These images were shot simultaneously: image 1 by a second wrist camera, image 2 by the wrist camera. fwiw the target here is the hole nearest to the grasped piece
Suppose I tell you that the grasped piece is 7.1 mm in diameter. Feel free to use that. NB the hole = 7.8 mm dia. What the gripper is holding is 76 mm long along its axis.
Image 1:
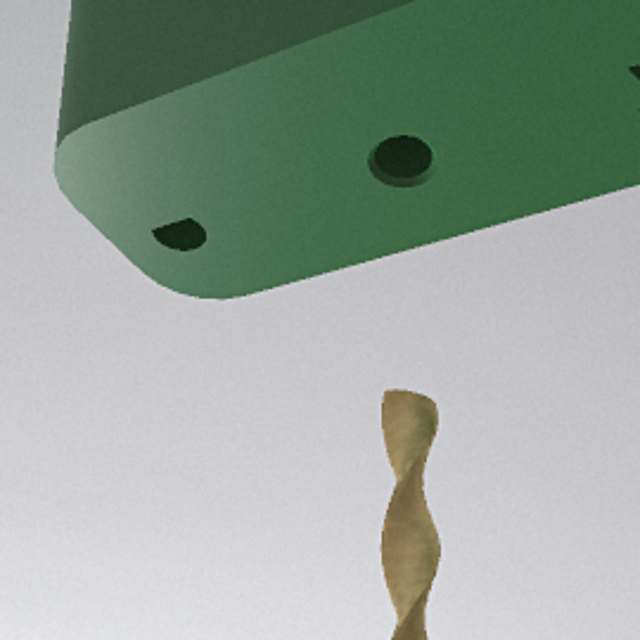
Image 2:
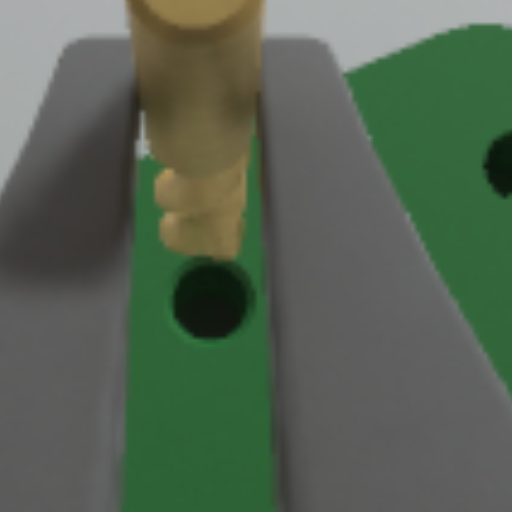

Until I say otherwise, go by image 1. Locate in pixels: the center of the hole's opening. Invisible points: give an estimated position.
(403, 162)

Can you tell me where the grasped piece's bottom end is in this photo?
(410, 398)

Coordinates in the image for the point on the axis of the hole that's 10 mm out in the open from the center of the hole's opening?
(403, 225)

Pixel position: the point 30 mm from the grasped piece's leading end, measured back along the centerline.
(411, 625)

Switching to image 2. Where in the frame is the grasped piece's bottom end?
(201, 233)

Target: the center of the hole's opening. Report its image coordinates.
(209, 300)

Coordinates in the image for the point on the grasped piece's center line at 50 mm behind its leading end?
(198, 96)

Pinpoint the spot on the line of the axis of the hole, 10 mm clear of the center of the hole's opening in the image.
(210, 282)

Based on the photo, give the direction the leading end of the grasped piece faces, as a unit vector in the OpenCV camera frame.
[0.01, 0.34, 0.94]

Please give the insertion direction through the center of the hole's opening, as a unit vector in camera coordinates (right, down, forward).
[0.00, 0.38, 0.92]

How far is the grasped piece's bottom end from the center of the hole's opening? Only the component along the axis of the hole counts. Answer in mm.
35.8 mm

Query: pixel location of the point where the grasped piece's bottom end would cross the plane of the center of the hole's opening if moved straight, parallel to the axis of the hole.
(201, 305)

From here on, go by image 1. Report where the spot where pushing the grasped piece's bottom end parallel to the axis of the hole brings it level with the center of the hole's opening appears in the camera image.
(409, 159)

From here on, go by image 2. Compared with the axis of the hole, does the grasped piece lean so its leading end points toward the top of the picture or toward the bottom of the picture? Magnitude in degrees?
Up, 2°

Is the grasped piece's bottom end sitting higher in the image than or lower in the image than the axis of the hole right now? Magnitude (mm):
Lower, 0.5 mm

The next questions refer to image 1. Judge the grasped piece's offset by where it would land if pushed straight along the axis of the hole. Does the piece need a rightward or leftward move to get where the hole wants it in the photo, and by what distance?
Leftward, 0.8 mm

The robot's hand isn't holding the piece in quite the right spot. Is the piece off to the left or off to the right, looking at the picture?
It's off to the right.
